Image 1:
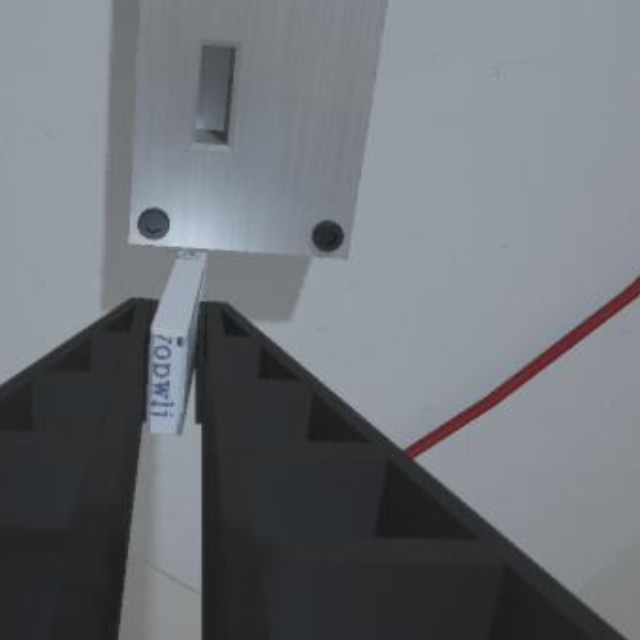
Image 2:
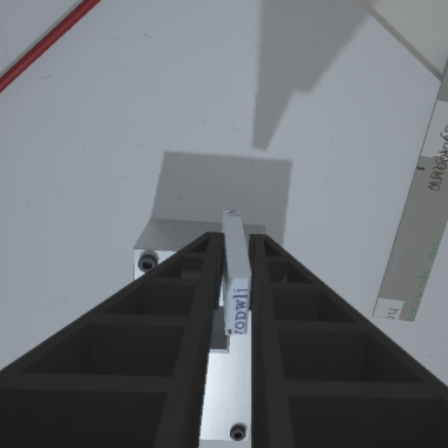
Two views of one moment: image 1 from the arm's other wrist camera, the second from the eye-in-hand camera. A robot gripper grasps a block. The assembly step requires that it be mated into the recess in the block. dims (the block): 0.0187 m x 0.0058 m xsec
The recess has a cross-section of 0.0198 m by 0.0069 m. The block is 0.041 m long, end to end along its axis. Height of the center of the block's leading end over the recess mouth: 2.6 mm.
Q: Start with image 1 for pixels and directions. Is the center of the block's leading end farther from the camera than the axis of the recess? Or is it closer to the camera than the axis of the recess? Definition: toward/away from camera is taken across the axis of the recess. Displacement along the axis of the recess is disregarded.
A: Farther
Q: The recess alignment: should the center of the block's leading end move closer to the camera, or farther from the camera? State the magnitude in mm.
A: Closer, 41.4 mm
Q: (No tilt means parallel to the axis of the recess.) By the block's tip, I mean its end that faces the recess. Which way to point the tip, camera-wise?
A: Toward the camera.
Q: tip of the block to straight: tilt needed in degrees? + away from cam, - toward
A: -3°
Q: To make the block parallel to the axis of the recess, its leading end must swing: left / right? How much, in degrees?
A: Left, 5°
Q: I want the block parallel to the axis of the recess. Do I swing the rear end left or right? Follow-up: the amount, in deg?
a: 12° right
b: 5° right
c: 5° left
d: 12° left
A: b
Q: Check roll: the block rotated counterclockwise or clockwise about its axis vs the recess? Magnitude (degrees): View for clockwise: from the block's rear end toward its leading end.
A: Counterclockwise, 1°
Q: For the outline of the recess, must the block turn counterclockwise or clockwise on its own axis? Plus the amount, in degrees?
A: Clockwise, 1°
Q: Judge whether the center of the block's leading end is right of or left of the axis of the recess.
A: Left
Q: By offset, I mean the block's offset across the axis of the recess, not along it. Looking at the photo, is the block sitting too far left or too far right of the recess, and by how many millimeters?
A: Too far left, 6.6 mm
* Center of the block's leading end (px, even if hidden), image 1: [191, 291]
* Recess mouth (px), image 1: [214, 96]
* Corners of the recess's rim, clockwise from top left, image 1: [201, 44], [236, 48], [227, 146], [194, 143]
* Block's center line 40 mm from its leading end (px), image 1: [166, 383]
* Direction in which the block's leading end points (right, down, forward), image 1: [0.05, -0.26, 0.96]
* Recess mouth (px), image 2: [218, 330]
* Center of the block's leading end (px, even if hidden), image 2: [229, 234]
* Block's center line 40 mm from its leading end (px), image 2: [237, 305]
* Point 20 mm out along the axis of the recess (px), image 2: [215, 368]
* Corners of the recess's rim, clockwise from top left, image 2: [211, 307], [229, 308], [226, 351], [208, 350]
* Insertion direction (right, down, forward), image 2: [-0.04, -0.31, 0.95]
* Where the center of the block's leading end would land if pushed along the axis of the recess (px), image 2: [230, 231]
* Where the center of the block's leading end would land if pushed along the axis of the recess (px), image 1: [191, 287]
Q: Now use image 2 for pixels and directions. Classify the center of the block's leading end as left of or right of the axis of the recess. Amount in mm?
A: Right, 0.5 mm
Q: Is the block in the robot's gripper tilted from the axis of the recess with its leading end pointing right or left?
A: Left
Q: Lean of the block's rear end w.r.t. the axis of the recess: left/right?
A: Right
